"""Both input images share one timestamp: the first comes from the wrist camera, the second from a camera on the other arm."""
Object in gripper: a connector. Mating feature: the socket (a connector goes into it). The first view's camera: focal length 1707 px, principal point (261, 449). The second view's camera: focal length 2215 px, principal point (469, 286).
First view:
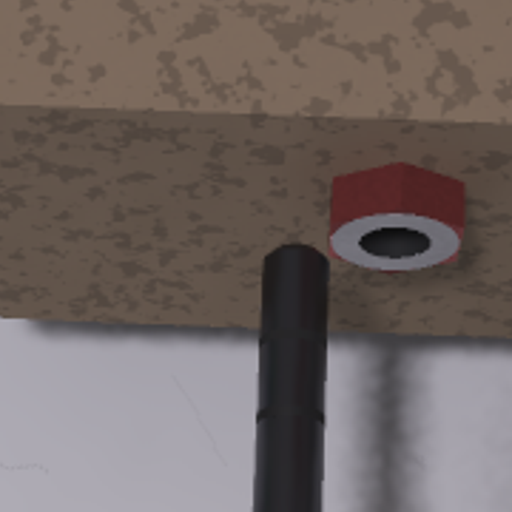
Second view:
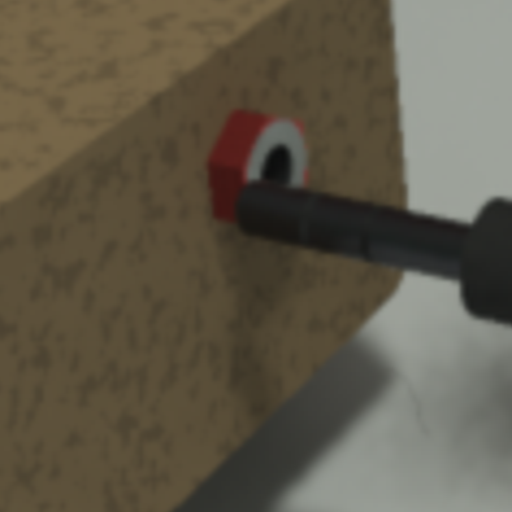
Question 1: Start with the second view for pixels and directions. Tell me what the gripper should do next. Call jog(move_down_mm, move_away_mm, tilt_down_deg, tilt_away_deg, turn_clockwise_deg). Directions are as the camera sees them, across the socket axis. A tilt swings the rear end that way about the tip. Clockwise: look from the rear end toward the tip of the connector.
jog(-4.2, 8.5, 0, 0, 0)
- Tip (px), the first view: (296, 253)
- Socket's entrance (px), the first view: (395, 242)
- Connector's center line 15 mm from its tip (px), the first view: (291, 401)
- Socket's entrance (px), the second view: (276, 173)
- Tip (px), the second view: (245, 205)
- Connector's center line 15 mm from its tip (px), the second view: (363, 231)
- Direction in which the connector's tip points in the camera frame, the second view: [-0.88, -0.19, 0.43]
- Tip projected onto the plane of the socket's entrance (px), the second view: (229, 202)
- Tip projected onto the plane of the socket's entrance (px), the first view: (297, 233)
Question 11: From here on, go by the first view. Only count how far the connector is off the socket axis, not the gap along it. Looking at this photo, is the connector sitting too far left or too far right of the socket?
It's sitting too far left.
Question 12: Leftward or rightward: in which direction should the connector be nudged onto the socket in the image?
Rightward
